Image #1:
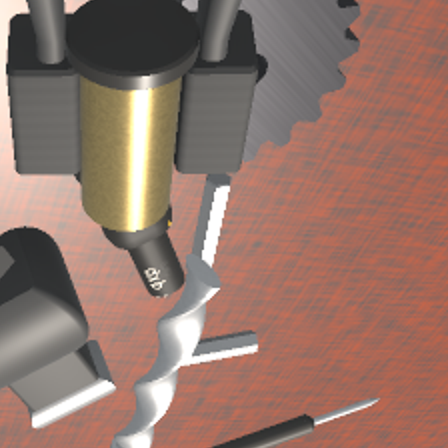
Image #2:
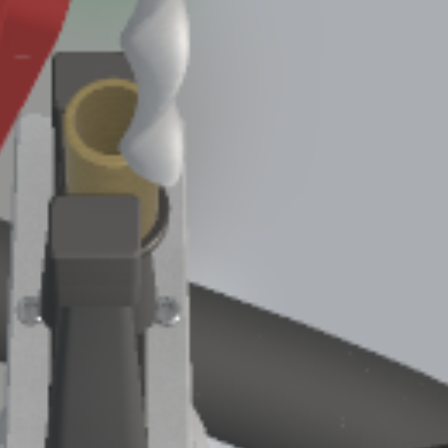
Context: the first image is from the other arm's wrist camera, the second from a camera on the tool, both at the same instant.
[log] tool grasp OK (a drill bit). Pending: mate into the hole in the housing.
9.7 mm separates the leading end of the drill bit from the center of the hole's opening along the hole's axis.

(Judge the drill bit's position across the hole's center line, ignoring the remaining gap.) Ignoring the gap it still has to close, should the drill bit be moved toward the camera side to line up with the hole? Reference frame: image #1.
No
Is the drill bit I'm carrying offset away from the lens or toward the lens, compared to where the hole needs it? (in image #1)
It's offset toward the lens.
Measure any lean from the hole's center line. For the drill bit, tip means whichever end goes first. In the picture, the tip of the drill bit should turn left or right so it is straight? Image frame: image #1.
left
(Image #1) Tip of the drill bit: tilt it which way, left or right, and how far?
10° to the left
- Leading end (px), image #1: (203, 271)
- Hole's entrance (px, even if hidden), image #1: (125, 200)
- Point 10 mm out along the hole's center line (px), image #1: (123, 251)
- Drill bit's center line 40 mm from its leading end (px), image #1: (141, 419)
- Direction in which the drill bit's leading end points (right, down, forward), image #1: [0.14, -0.53, -0.84]
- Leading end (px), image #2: (150, 167)
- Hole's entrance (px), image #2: (113, 120)
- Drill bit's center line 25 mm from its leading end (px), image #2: (155, 10)
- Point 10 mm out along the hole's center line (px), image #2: (114, 76)
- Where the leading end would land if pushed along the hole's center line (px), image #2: (148, 206)
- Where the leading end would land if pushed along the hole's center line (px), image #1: (210, 221)
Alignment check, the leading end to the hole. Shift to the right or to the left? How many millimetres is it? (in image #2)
Left, 4.2 mm
